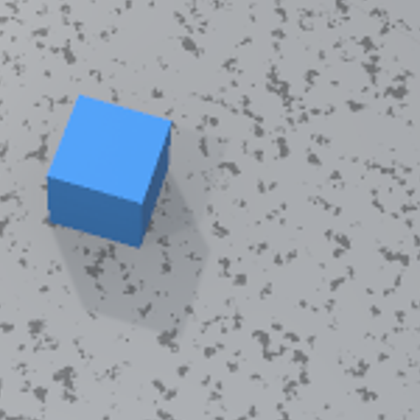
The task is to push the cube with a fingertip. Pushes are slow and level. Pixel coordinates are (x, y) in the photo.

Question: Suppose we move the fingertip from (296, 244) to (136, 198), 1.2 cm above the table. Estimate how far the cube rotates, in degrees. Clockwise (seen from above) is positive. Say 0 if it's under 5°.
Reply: 21
